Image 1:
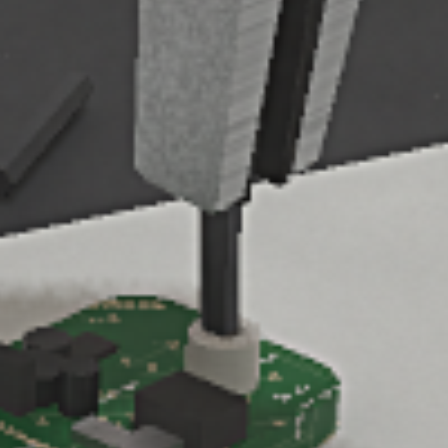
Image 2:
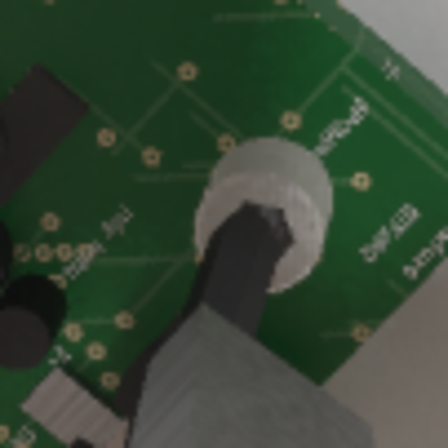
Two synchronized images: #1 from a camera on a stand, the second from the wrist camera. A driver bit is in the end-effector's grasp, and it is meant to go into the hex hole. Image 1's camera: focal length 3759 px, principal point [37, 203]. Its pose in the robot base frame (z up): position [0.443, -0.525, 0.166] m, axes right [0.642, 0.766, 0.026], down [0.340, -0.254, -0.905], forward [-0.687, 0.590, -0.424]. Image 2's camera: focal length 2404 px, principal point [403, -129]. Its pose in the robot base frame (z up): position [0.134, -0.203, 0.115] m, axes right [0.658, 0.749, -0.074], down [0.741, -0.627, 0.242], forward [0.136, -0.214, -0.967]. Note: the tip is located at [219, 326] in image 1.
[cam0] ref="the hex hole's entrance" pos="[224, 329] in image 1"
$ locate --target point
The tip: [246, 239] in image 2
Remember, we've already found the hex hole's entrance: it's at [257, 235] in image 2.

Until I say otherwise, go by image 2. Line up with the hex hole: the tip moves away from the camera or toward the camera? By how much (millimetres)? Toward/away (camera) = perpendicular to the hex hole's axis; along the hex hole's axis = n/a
Toward, 0.4 mm
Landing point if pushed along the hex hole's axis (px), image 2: [247, 237]
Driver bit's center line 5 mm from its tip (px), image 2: [232, 281]
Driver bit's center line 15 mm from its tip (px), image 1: [220, 217]
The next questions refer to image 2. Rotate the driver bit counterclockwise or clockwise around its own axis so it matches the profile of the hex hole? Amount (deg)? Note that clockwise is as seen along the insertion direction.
Clockwise, 1°
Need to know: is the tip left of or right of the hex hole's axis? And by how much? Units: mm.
Left, 0.6 mm
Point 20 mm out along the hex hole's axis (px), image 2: [211, 372]
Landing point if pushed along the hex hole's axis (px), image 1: [218, 329]
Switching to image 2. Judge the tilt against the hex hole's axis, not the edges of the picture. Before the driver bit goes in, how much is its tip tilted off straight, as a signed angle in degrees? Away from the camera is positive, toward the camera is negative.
-9°
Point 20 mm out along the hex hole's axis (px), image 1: [233, 170]
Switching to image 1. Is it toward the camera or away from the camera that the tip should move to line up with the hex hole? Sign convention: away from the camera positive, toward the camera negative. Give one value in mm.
+0.2
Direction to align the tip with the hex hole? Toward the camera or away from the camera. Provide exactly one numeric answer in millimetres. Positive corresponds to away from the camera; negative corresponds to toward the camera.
+0.2
